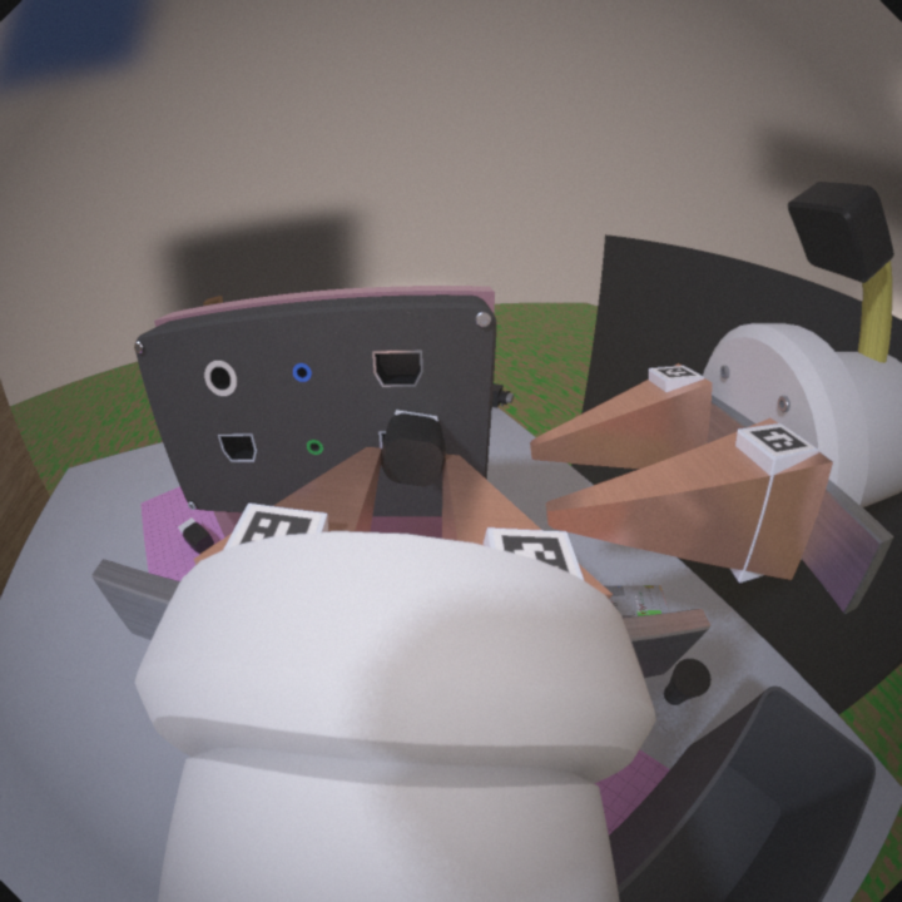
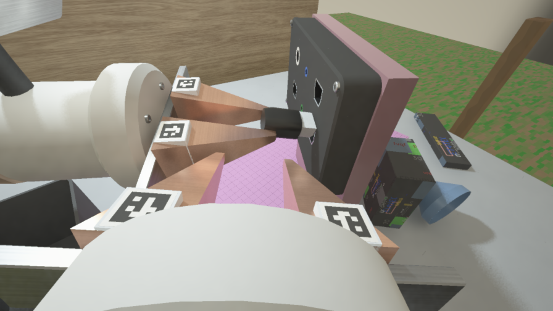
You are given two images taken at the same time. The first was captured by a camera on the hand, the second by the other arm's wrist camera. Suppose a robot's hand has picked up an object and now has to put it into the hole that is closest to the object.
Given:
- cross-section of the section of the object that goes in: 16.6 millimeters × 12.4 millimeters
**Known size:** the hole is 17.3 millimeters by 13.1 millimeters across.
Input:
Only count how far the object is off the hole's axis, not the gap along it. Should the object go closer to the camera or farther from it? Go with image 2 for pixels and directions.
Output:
Farther

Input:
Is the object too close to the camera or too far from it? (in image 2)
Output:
Too close

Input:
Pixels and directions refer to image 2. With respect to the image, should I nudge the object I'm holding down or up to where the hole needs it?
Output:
down

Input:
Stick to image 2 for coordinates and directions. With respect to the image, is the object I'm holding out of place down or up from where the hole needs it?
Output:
up

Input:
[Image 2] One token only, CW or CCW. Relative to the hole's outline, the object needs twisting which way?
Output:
CCW

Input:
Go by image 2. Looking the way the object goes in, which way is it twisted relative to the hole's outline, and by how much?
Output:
Clockwise, 11°

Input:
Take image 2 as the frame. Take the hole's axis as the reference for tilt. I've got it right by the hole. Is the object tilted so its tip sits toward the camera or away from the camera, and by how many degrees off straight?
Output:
Tip away from the camera, 9°

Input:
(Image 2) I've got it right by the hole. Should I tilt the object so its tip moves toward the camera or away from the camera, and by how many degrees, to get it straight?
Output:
Tip toward the camera, 9°

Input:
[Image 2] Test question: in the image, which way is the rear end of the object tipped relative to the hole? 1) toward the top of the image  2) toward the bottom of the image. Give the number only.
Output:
1

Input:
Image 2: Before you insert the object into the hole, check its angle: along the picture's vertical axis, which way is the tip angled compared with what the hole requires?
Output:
Down

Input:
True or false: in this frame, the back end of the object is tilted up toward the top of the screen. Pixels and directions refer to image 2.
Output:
True
